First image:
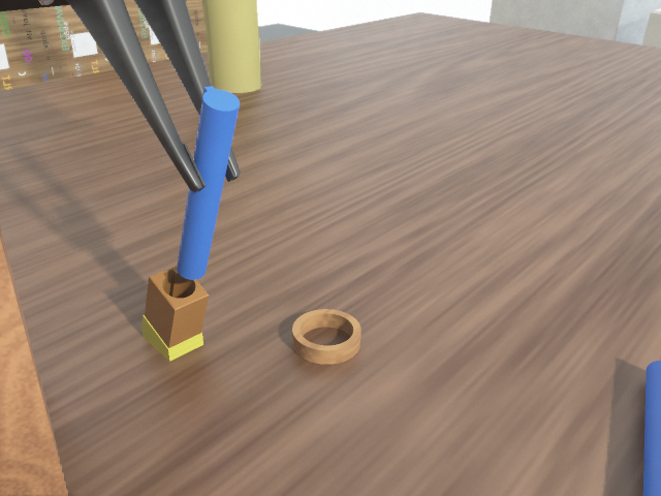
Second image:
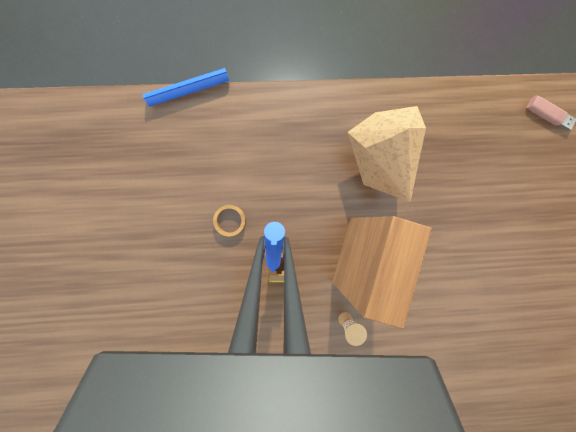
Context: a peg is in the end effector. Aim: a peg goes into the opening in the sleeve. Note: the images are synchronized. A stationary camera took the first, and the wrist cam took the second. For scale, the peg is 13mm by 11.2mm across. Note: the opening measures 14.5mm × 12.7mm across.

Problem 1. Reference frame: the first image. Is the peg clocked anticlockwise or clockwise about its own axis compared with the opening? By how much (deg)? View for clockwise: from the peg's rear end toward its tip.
clockwise, 1°
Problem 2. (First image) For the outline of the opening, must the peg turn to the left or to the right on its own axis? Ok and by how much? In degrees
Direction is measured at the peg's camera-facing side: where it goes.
right, 1°
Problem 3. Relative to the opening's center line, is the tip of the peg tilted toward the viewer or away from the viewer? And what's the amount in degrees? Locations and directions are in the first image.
0°
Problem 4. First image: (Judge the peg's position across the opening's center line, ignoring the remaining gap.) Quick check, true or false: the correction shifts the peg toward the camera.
True
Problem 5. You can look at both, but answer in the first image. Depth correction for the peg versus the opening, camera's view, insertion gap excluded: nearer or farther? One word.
nearer
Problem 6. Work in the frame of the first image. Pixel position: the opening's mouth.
(179, 285)
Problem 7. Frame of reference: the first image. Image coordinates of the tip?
(191, 268)
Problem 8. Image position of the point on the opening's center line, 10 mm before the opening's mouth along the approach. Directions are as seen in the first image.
(181, 268)
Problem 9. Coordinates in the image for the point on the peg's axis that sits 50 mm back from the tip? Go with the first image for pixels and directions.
(208, 170)
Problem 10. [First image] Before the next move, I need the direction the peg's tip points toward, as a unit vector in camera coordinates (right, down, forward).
[-0.27, 0.68, 0.68]
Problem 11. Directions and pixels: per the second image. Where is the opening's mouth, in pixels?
(279, 264)
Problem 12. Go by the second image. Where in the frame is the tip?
(273, 262)
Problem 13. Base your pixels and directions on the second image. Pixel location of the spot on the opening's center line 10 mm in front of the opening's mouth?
(279, 261)
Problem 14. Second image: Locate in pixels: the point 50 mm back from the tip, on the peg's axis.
(274, 245)
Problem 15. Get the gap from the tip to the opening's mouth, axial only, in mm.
6.6 mm
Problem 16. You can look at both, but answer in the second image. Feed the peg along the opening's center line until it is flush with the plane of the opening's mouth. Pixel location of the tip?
(273, 264)
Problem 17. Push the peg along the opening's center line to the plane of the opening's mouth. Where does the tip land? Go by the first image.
(189, 279)
